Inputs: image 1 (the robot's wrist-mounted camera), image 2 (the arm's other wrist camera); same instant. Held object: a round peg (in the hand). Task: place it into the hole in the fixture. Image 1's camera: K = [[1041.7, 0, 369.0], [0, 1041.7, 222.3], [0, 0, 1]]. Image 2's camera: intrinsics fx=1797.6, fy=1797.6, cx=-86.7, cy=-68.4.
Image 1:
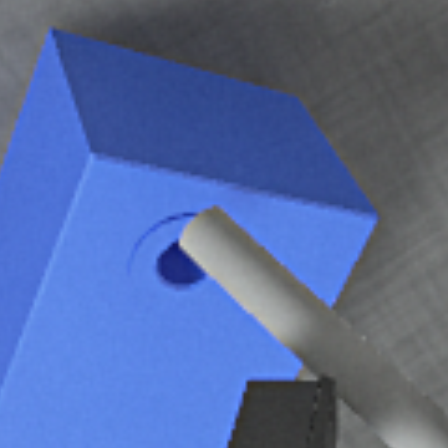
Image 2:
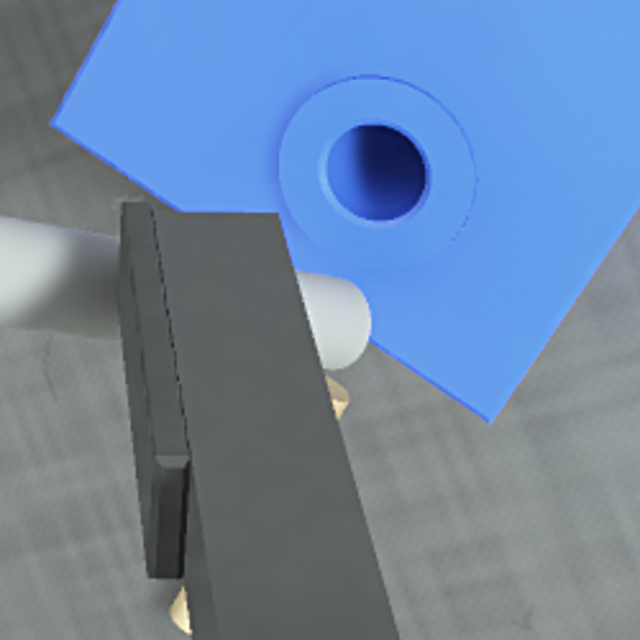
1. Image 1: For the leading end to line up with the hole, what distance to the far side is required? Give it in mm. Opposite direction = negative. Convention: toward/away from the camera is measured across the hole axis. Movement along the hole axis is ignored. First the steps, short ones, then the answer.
Image 1: leading end at (201, 228), hole at (188, 264)
Image 2: leading end at (332, 322), hole at (374, 173)
Let g be the gap along the axis, d the offset away from image 1's camera, and s the offset to the right in image 1
s ≈ 4.3 mm
In image 1 it looks -4.5 mm out along the axis: 0.62 g + 0.78 d - 0.01 s = -4.5
In image 2 it looks 13.1 mm out along the axis: 0.3 g - 0.57 d + 0.76 s = 13.1
Solving: g = 8.7 mm, d = -12.7 mm
So: 12.7
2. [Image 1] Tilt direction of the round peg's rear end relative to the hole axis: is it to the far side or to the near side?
far side
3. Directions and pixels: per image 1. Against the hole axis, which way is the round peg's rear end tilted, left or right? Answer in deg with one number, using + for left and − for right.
-21
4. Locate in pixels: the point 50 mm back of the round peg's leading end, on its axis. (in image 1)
(433, 443)
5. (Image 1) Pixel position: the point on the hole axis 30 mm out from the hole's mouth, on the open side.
(235, 379)
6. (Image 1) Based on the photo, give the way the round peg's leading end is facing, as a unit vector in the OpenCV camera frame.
[-0.71, -0.60, 0.36]
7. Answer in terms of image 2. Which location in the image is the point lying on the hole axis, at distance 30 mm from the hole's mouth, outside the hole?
(298, 246)
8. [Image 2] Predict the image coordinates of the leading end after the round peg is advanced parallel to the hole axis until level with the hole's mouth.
(353, 298)
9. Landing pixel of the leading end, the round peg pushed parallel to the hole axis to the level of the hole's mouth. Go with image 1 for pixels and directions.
(188, 199)
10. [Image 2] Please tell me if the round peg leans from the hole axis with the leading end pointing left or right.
right
